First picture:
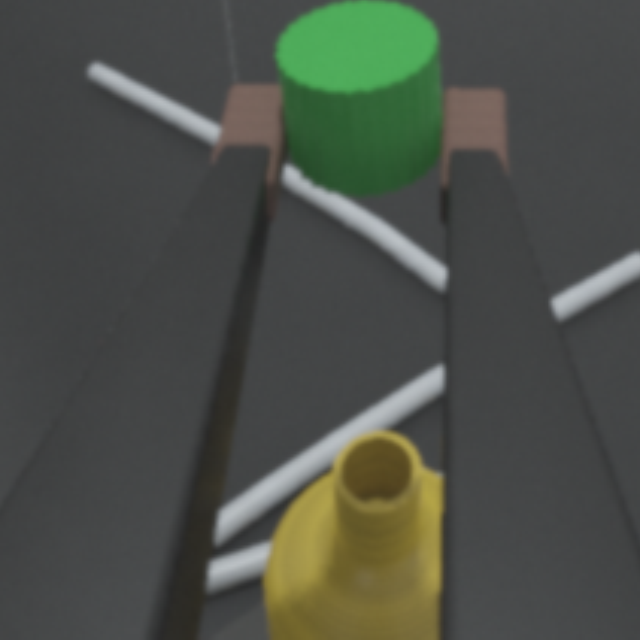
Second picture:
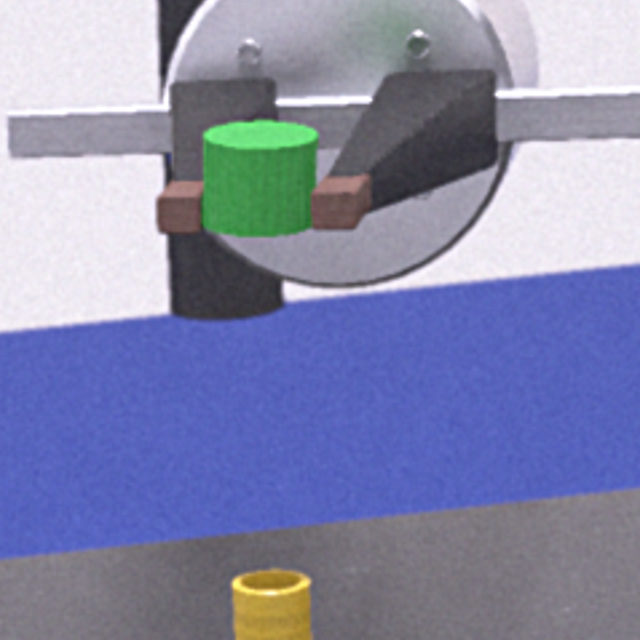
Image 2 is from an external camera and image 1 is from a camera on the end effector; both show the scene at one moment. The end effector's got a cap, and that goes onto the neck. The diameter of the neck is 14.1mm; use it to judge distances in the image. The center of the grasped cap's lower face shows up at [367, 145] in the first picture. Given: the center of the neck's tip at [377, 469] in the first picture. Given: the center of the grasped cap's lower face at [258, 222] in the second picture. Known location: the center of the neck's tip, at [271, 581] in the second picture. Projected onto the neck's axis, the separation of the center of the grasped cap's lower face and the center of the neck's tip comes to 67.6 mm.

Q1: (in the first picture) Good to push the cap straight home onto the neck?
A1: Not yet. Tilt the cap's back end 4° right and 4° towards the camera, pivoting on its bottom. Move the cap 1 mm towards the camera. Then slide it straight on.
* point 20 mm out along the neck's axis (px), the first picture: [375, 388]
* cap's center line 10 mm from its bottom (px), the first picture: [361, 82]
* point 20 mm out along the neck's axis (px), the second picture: [267, 477]
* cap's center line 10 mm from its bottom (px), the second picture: [260, 167]
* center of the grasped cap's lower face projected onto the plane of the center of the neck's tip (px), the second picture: [272, 582]
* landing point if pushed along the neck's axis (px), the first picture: [374, 465]
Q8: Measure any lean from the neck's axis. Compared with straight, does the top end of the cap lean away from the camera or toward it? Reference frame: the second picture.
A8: toward
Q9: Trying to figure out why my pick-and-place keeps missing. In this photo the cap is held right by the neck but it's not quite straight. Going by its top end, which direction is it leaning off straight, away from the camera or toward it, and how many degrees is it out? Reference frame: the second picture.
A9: Toward the camera, 4°
